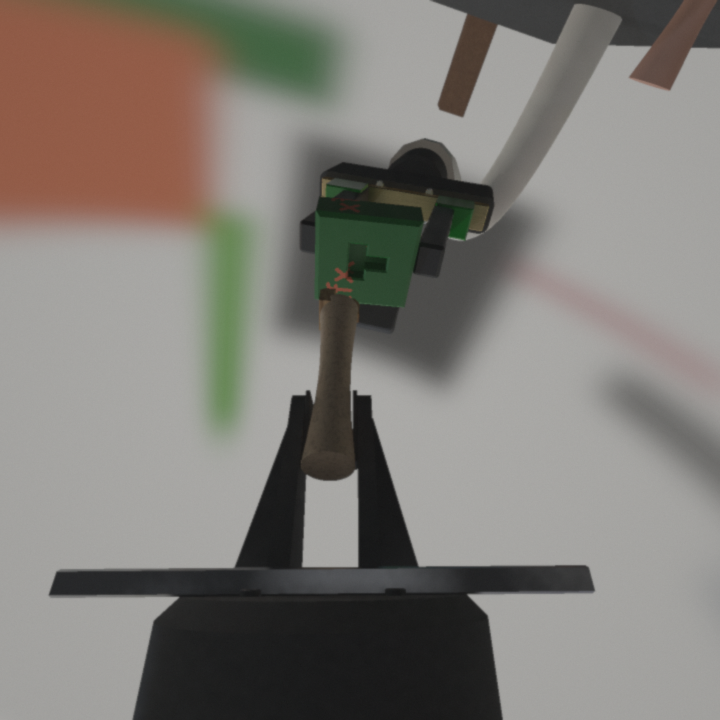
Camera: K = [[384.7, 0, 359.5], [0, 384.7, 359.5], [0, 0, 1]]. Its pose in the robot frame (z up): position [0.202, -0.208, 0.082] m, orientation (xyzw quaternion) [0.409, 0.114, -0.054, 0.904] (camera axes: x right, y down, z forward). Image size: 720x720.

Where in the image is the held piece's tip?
[340, 300]
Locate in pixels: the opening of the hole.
[367, 263]
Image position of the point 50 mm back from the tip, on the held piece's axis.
[333, 398]
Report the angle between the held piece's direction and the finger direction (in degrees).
13°
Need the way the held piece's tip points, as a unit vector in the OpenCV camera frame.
[0.01, -0.74, 0.67]
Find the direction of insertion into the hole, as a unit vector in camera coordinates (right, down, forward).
[0.02, -0.72, 0.70]
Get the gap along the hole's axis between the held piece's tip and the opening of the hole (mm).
29.6 mm
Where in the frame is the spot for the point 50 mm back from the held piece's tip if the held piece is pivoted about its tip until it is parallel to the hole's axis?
[330, 395]
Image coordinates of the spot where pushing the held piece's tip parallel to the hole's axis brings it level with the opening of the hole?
[343, 262]
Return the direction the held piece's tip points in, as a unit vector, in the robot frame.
[-0.02, -0.99, -0.11]
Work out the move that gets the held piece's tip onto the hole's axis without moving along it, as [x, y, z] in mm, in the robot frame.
[10.9, 0.2, -2.2]
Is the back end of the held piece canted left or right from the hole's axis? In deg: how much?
right, 1°
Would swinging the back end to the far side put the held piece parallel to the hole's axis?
no
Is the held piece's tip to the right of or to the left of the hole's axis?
left
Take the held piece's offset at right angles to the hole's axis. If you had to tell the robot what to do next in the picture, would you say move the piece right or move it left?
I'd say move it right.
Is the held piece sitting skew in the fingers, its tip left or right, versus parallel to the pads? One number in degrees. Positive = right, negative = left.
1
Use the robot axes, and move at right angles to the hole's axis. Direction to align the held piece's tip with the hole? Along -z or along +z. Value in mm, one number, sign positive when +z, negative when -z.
-2.2
